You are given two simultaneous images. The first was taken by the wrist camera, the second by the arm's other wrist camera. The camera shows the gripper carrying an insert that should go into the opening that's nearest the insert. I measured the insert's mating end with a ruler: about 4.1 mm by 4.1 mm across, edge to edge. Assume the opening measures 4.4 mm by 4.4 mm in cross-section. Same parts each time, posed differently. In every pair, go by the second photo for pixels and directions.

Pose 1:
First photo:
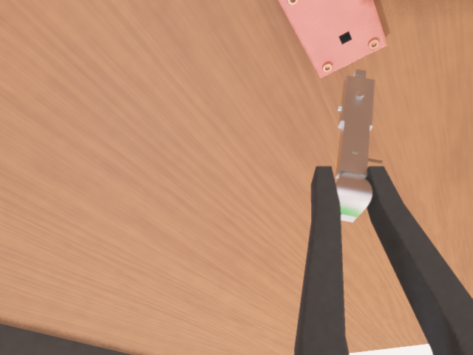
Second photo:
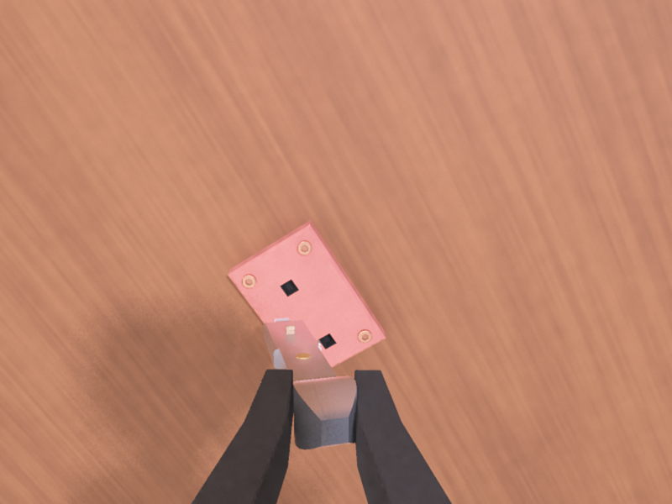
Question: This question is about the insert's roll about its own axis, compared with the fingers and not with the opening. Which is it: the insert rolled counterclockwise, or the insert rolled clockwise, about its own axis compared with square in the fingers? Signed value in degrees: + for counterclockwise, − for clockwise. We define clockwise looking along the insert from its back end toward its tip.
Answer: 1
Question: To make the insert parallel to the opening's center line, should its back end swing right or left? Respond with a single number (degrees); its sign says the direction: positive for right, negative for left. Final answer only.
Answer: -11
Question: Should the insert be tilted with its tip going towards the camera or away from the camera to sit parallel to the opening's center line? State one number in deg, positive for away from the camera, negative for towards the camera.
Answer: -13
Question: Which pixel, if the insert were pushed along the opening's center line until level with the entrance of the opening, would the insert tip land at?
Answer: (289, 288)
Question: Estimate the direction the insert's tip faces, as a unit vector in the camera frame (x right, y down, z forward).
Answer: [-0.24, -0.14, 0.96]

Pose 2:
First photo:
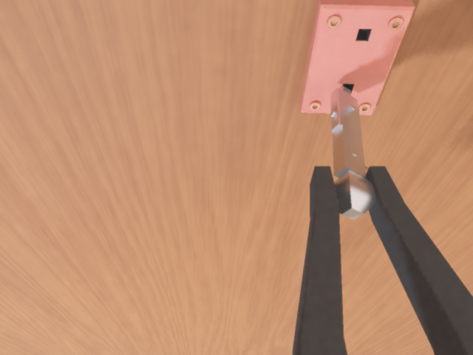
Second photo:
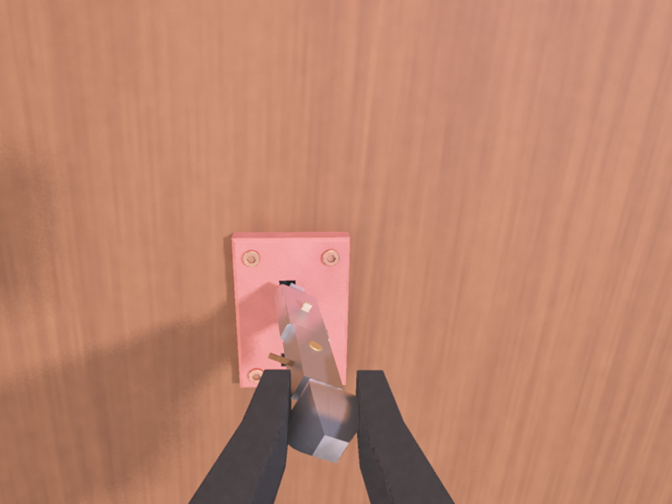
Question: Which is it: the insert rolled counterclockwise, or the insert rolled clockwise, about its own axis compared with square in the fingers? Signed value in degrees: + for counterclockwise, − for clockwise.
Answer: -28
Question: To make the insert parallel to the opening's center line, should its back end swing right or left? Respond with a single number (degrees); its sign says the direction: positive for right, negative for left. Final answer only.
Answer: -5
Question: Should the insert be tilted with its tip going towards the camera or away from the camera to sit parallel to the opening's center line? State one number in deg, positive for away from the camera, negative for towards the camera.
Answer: 0
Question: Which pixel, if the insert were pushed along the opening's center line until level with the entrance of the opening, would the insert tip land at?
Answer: (294, 287)
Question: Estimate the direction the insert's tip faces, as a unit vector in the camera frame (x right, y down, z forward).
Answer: [-0.17, -0.35, 0.92]

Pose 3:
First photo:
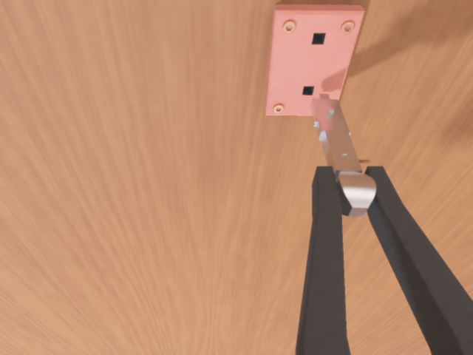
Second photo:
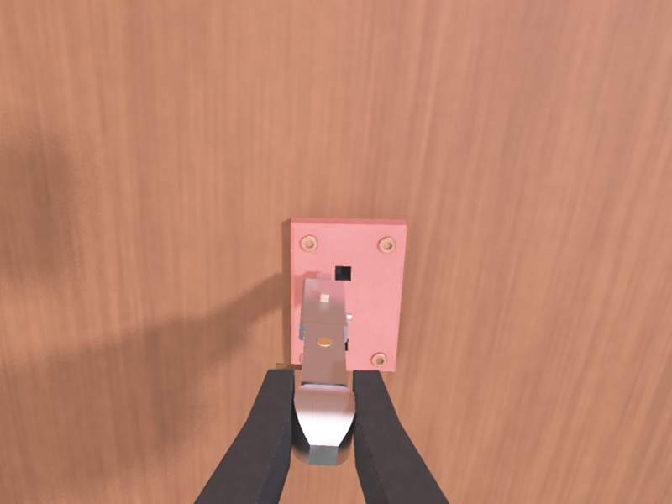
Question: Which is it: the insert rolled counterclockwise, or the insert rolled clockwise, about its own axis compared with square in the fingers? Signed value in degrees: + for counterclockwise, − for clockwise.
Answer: -4
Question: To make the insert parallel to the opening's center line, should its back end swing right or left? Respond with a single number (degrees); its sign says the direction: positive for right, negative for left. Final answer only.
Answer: 0
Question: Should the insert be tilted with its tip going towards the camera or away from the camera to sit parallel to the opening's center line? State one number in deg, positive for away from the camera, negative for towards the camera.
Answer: 4
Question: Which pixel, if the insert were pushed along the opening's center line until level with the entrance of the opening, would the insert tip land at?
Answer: (323, 272)
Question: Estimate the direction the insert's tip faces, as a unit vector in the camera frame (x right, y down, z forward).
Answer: [-0.02, -0.42, 0.91]

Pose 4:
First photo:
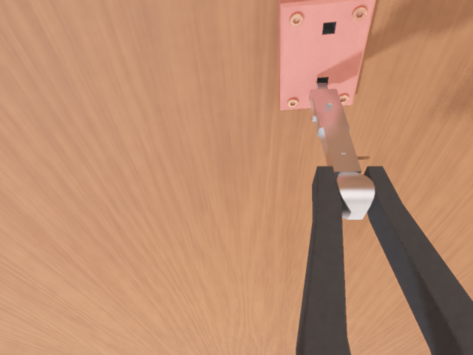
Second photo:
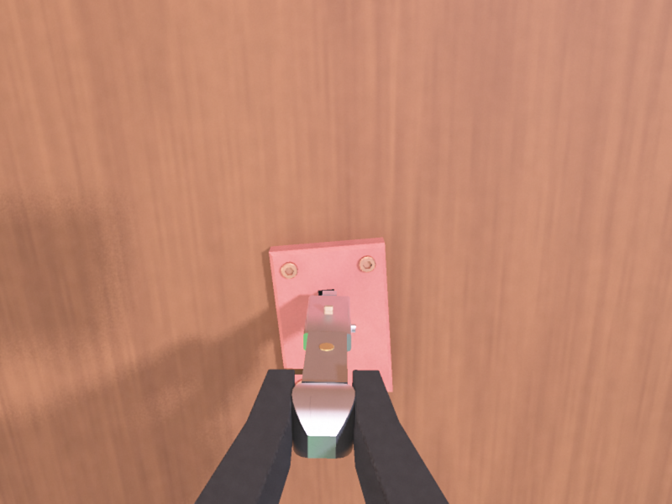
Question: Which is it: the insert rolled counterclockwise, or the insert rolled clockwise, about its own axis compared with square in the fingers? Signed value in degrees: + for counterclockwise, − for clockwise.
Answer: 0
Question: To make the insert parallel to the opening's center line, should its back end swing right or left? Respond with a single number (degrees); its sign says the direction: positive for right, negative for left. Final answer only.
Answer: 1
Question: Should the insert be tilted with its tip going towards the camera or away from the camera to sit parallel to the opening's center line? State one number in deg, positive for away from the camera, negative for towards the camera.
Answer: 0
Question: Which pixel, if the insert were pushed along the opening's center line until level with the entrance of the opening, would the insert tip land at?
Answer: (329, 294)
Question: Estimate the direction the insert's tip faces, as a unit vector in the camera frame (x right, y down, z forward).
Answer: [0.01, -0.31, 0.95]

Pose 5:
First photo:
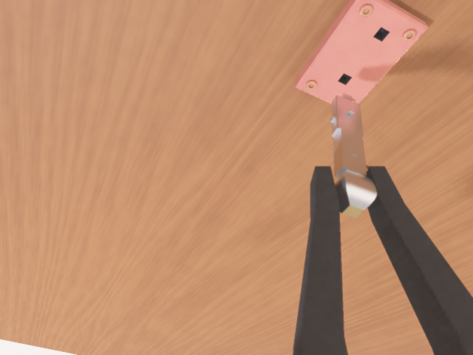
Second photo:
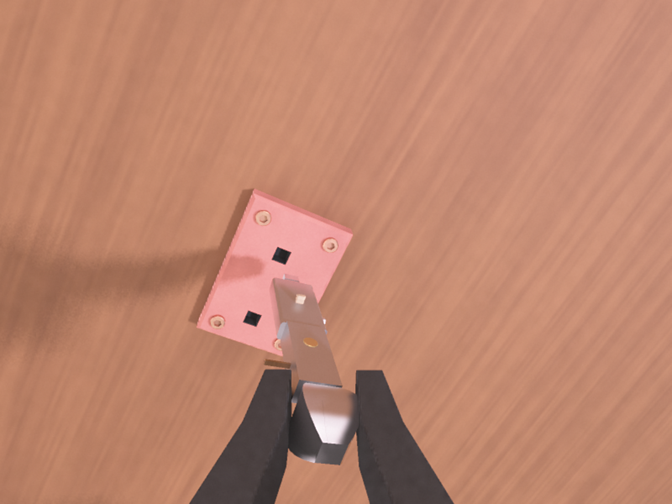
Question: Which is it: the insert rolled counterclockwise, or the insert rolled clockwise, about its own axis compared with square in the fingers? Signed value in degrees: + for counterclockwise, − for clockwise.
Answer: -18
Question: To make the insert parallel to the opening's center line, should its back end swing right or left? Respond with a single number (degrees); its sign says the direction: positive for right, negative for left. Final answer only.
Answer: -6
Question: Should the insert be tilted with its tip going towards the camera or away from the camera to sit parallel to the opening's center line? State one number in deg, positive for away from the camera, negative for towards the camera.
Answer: 2
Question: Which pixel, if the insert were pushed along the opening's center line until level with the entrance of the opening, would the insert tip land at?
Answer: (288, 258)
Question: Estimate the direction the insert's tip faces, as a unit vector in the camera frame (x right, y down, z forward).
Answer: [-0.20, -0.41, 0.89]

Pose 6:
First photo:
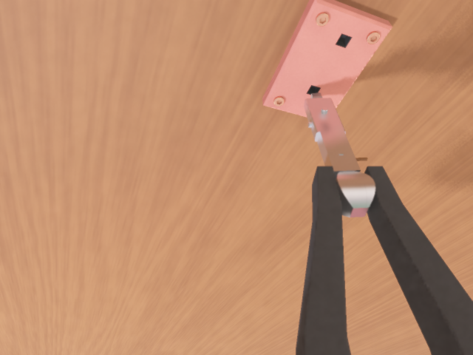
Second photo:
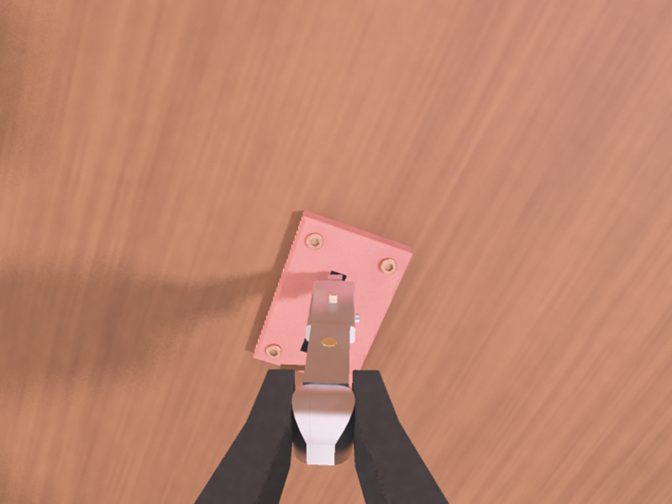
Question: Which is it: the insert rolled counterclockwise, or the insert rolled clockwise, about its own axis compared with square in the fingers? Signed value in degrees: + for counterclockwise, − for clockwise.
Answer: 0
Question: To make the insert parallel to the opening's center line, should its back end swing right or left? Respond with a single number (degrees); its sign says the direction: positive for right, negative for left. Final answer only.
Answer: 2
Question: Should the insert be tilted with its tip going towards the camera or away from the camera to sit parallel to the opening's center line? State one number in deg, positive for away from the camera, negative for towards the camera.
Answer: 3
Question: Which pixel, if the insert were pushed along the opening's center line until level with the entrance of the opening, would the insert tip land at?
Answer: (335, 276)
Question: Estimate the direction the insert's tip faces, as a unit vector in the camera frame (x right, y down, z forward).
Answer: [0.04, -0.41, 0.91]
